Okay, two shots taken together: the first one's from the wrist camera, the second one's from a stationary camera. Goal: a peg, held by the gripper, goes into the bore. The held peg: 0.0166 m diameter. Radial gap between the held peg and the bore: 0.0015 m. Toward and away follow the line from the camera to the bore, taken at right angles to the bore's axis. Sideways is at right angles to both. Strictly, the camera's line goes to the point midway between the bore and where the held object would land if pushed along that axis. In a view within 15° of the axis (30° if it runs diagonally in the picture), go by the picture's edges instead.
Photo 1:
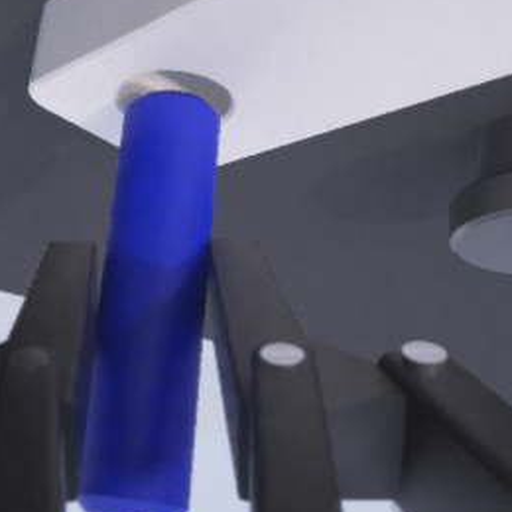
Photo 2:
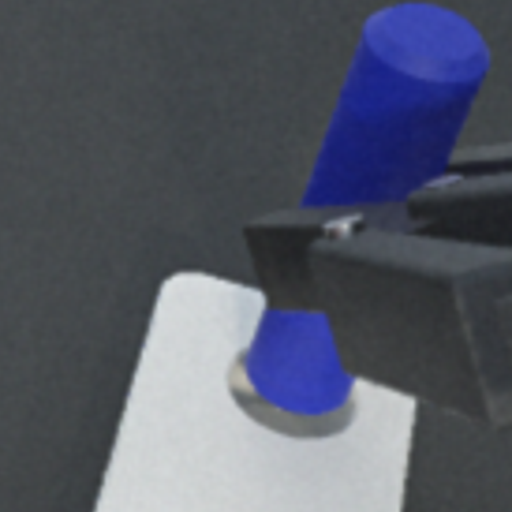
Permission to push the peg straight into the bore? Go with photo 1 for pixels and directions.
Yes. It's lined up and straight, so slide it straight in.
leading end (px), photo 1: [173, 108]
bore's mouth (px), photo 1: [174, 103]
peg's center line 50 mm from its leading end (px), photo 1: [141, 403]
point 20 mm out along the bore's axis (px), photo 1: [162, 210]
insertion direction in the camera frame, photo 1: [0.12, -0.90, 0.41]
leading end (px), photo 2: [294, 384]
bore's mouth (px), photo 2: [292, 389]
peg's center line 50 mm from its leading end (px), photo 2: [394, 128]
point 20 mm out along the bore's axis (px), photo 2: [329, 295]
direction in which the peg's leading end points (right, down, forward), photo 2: [-0.10, 0.72, 0.69]
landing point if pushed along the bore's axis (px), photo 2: [292, 388]
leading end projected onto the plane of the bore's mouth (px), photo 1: [173, 103]
